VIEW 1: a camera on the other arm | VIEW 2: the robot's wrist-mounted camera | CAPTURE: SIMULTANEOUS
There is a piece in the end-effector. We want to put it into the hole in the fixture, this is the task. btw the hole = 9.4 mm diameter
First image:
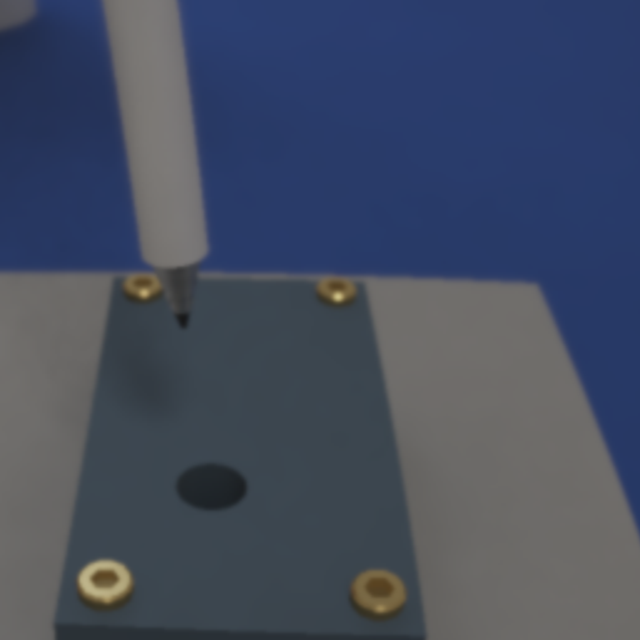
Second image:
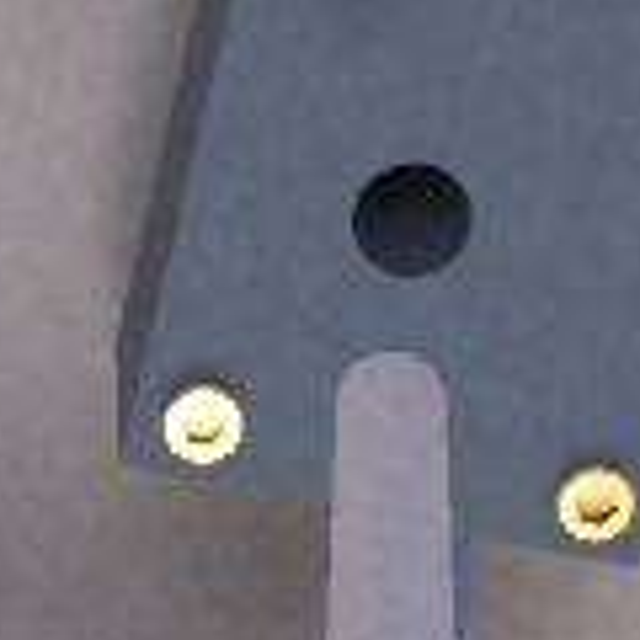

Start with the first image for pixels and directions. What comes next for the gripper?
Tilt the piece's back end 5° to the right, pivoting on its leading end. Shift the piece 3.6 mm to the right and 1.5 mm away from the viewer. Then guide it straight in.
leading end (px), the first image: (183, 327)
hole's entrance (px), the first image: (211, 486)
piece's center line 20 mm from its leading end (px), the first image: (164, 168)
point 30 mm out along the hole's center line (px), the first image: (214, 286)
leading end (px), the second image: (390, 353)
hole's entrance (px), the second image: (412, 220)
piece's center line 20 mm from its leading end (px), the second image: (390, 457)
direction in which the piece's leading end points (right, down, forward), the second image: [0.00, -0.41, 0.91]
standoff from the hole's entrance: 25.4 mm
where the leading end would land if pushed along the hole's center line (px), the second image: (363, 229)
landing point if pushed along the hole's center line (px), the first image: (184, 493)

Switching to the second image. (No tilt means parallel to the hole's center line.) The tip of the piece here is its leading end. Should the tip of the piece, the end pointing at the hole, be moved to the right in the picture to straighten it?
No

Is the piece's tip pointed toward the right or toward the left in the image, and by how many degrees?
Toward the right, 4°
